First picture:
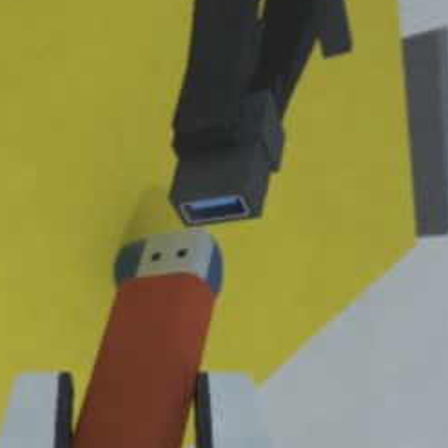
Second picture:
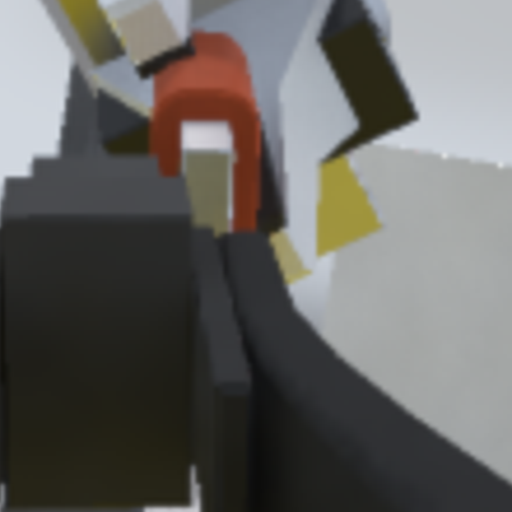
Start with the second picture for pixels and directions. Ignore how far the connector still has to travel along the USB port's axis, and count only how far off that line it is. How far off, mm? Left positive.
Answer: -9.4 mm
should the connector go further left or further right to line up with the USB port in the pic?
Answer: further left
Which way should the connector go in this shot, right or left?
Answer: It should go left.
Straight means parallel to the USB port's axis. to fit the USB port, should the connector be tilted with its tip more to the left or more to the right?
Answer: right
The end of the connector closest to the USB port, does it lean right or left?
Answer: It leans left.
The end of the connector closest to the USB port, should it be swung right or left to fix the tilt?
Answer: It should be swung right.
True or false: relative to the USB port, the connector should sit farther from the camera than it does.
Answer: False
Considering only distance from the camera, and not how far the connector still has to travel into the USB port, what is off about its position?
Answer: It is too far from the camera
